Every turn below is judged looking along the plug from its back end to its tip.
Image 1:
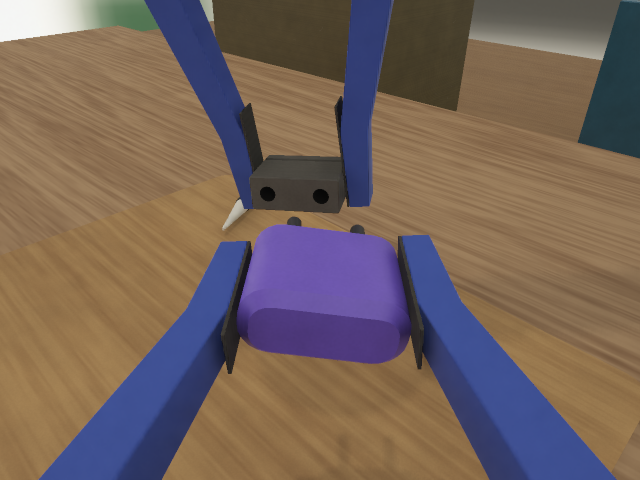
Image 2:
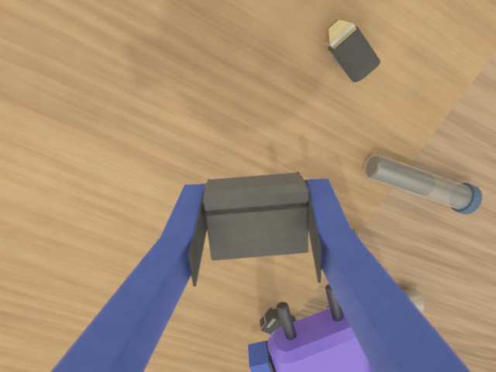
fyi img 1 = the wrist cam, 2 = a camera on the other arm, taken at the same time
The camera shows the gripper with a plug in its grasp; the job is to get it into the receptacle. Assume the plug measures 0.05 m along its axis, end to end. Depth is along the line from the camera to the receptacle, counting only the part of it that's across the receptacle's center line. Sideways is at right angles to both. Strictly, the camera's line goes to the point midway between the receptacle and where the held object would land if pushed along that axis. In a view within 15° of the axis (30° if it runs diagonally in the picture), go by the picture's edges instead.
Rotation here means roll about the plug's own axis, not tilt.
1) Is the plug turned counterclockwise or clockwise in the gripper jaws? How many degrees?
10.4° clockwise
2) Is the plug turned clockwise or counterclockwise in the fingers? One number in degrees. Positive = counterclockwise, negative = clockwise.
-10.4
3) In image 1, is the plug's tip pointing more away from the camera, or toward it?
Away
